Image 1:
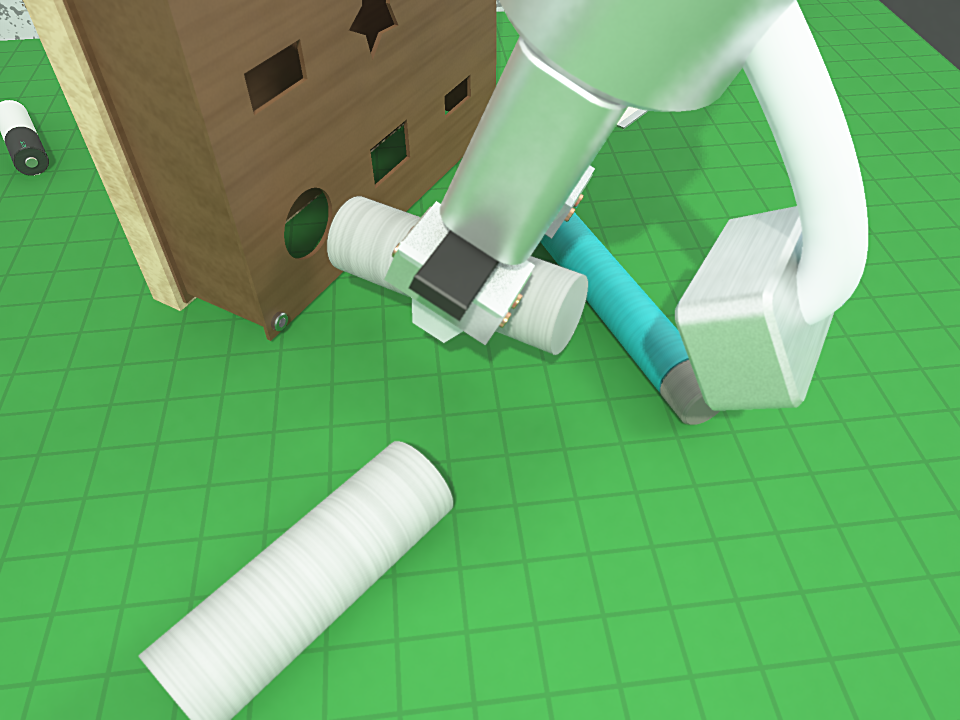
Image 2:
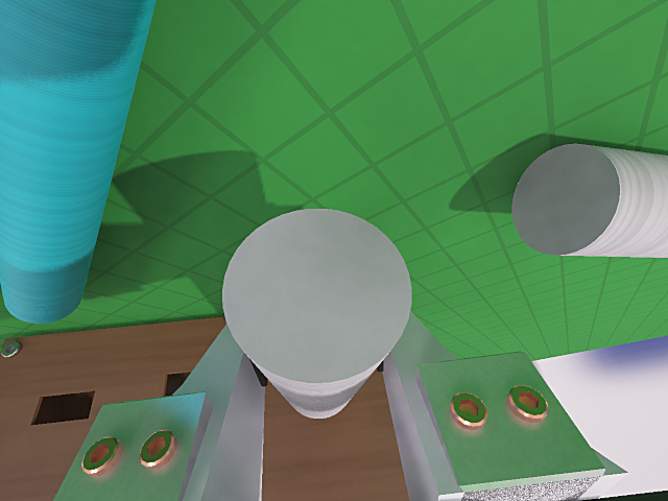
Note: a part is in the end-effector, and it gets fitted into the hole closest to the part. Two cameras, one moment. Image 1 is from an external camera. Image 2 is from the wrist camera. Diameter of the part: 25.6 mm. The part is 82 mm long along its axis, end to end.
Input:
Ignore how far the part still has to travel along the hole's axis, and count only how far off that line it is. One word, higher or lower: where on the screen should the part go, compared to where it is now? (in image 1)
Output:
lower
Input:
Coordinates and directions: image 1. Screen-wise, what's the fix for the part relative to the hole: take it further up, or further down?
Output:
Take it further down on the screen.
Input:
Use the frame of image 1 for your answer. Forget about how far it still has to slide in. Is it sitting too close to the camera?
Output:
Yes
